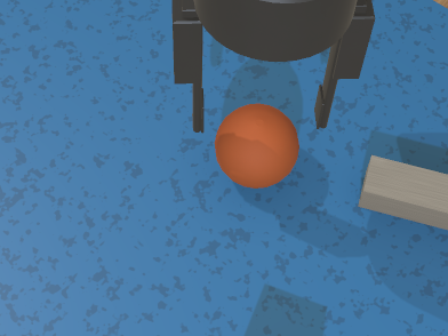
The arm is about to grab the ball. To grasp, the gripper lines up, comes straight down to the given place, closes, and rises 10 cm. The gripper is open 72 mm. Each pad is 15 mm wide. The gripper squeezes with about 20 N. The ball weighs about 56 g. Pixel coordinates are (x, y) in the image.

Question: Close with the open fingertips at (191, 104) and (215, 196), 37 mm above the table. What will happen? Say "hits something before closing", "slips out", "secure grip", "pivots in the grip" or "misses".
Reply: misses
